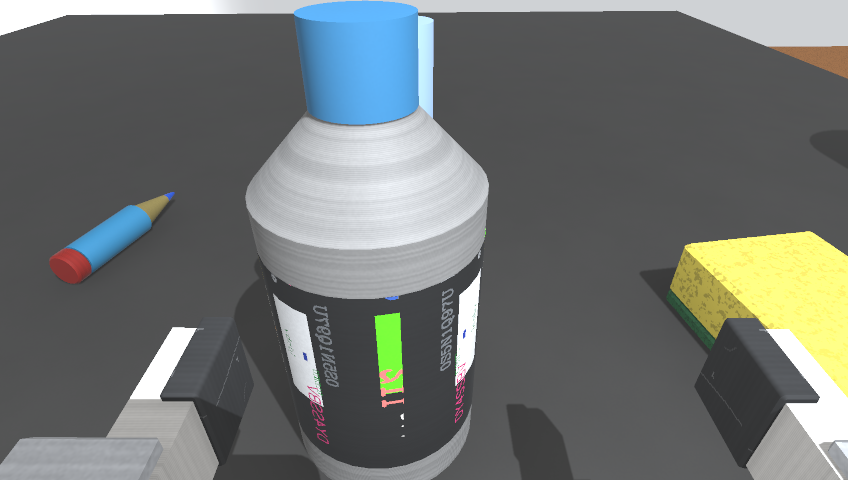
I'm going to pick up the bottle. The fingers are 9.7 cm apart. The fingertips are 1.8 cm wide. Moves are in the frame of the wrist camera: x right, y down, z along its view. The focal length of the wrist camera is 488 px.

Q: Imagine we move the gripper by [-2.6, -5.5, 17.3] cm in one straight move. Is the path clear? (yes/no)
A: no
